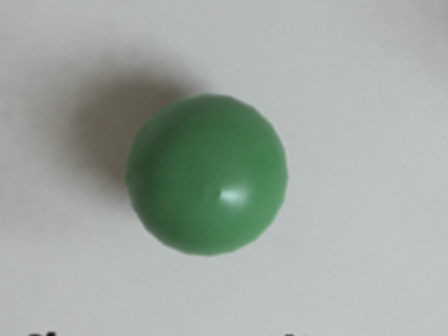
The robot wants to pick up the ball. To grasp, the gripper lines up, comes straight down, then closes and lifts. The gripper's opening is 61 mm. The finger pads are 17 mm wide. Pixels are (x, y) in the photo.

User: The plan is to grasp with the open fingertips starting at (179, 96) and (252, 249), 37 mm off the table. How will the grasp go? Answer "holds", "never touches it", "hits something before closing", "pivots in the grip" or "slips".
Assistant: holds
